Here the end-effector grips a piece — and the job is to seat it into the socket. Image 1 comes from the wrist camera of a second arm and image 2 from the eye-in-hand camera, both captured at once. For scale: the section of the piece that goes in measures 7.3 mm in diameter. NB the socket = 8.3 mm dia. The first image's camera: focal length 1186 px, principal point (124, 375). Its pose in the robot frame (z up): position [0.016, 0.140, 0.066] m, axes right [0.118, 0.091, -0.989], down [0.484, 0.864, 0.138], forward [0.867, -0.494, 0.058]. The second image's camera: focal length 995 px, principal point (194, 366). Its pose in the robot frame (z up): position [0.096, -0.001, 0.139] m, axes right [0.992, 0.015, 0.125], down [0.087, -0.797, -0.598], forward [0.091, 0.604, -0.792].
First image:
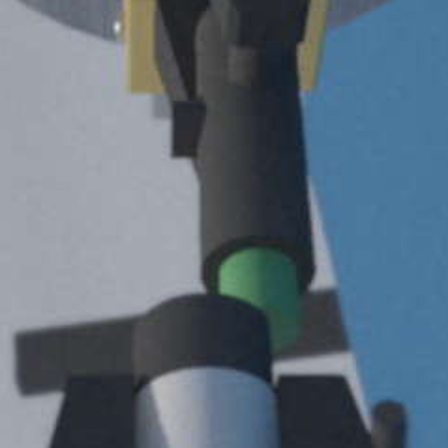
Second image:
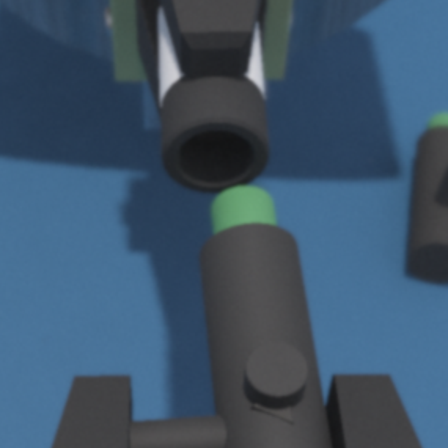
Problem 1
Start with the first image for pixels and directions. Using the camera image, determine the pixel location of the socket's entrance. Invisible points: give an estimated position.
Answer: (202, 329)
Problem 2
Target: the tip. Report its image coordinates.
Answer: (260, 331)
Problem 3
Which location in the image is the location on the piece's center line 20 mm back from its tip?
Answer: (252, 176)
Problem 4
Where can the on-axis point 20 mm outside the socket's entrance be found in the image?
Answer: (195, 162)
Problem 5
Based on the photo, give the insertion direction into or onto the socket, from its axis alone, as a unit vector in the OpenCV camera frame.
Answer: [0.00, 0.84, -0.54]
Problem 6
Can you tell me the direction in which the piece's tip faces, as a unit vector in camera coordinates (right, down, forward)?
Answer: [-0.03, 0.82, -0.58]
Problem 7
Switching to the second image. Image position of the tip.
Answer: (241, 205)
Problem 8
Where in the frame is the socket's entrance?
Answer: (215, 159)
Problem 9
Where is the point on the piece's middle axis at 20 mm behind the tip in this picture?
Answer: (262, 353)
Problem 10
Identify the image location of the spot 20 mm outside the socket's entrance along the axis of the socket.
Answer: (224, 306)
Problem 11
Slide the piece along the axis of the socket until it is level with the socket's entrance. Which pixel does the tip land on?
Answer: (241, 193)
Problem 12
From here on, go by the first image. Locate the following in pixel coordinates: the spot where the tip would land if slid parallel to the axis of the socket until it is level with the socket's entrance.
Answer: (262, 348)
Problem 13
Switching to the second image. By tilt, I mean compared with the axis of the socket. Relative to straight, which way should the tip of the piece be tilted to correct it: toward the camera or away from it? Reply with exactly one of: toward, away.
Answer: away
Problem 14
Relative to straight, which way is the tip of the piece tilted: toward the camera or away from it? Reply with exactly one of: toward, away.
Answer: toward
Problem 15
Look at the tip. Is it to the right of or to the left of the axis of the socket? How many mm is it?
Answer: right, 2.6 mm
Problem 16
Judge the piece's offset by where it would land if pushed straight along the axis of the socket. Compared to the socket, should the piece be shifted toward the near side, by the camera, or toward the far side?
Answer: Toward the near side, 5.9 mm.
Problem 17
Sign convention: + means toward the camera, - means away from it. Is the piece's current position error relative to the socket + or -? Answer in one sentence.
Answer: The error is -.
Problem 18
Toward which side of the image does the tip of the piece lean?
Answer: Left
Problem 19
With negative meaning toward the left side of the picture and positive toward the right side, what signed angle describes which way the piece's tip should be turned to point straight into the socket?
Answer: +3°
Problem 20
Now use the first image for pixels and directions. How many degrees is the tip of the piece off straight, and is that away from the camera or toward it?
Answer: 3°, toward the camera
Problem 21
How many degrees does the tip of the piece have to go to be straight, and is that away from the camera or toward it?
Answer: 3°, away from the camera
